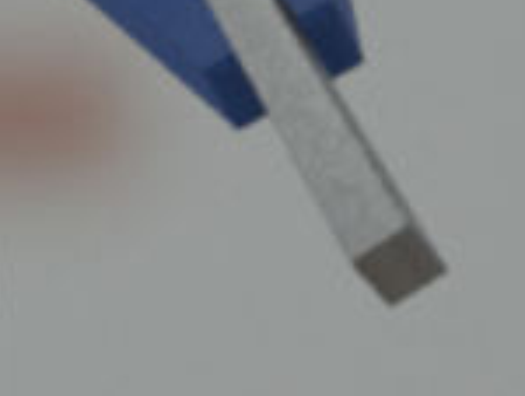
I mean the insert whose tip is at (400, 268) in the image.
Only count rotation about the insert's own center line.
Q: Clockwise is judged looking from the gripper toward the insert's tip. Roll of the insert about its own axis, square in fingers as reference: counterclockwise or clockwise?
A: clockwise

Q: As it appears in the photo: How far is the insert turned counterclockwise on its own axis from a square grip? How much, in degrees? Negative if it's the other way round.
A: 8

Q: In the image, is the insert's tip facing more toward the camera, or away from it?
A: toward

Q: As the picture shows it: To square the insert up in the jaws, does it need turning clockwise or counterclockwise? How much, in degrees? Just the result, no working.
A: clockwise, 8°

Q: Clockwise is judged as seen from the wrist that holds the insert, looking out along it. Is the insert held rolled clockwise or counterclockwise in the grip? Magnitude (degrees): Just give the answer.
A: clockwise, 8°
